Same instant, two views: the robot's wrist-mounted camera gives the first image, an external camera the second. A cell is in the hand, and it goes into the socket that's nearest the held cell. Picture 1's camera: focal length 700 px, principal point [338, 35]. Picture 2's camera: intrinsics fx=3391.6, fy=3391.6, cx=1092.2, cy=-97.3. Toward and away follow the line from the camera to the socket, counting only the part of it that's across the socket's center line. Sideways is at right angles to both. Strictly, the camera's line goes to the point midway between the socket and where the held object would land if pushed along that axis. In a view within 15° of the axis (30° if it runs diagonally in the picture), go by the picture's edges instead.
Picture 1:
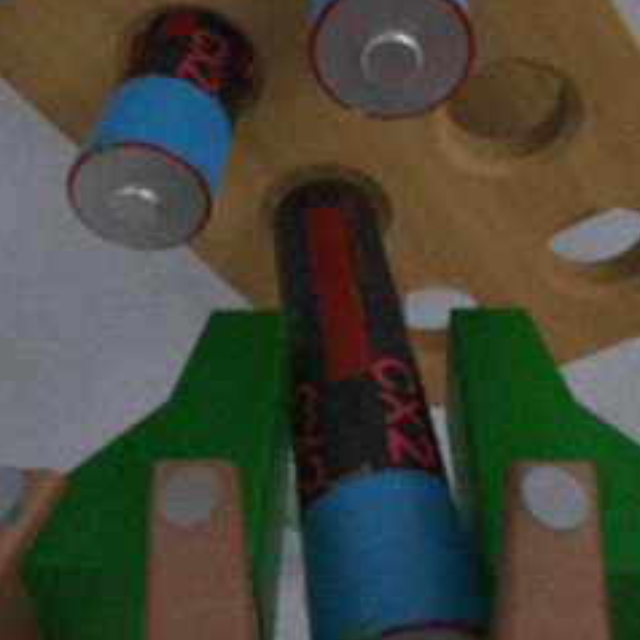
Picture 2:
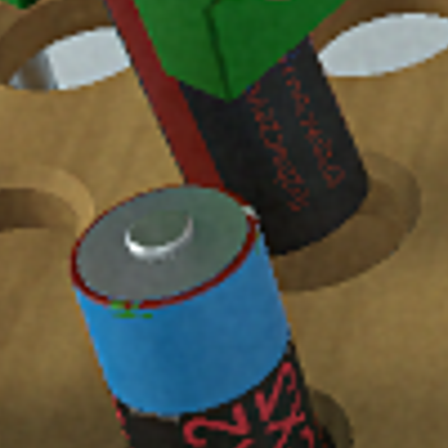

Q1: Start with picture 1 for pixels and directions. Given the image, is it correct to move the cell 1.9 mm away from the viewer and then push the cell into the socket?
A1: Not yet. Tilt the cell's tail end 10° to the left, pivoting on its leading end. Then make that move, and guide it straight in.

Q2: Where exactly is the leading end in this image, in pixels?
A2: [323, 217]

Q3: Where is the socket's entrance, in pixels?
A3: [325, 215]

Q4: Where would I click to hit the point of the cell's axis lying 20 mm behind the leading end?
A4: [345, 340]

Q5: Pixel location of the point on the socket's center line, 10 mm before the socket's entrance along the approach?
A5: [322, 270]

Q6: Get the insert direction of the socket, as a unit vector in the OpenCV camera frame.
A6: [0.03, -0.49, 0.87]

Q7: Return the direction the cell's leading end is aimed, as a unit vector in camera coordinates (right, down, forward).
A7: [-0.15, -0.47, 0.87]

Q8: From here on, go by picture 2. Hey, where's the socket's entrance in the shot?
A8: [312, 219]

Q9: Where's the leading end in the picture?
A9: [291, 211]

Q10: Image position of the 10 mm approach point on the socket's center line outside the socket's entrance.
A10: [286, 130]

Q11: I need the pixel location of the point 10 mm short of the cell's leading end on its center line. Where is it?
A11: [250, 117]

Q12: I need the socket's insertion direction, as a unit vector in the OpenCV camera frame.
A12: [0.08, 0.81, 0.58]

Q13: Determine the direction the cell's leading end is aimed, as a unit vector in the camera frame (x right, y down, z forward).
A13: [0.23, 0.84, 0.49]

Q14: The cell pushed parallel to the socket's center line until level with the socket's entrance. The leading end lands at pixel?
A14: [297, 232]

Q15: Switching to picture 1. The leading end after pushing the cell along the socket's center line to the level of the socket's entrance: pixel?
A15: [324, 205]

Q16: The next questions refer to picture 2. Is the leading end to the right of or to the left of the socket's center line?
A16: left

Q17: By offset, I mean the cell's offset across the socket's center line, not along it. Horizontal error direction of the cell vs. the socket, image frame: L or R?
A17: L

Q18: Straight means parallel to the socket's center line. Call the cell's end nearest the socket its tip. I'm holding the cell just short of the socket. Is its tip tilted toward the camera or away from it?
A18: Toward the camera.
